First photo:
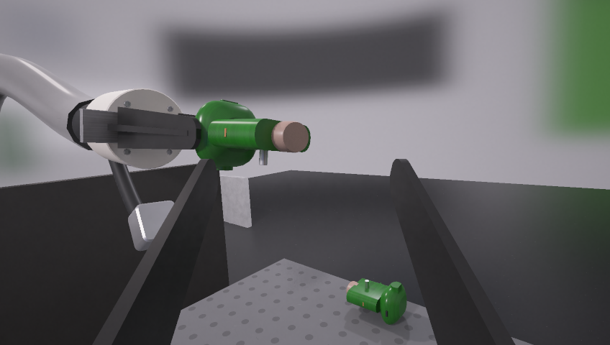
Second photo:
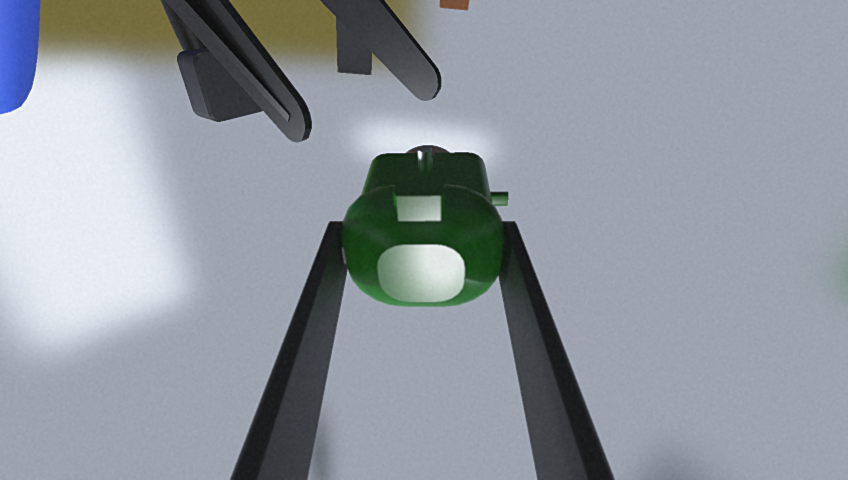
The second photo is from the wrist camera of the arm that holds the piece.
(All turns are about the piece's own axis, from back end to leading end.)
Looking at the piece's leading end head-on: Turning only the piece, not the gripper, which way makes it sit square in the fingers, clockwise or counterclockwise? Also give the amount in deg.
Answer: counterclockwise, 2 deg
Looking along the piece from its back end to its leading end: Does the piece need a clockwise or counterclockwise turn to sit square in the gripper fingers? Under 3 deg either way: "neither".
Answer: neither
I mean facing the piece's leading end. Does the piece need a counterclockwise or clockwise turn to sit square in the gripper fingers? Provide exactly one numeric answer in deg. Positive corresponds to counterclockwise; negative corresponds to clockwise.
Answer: 2
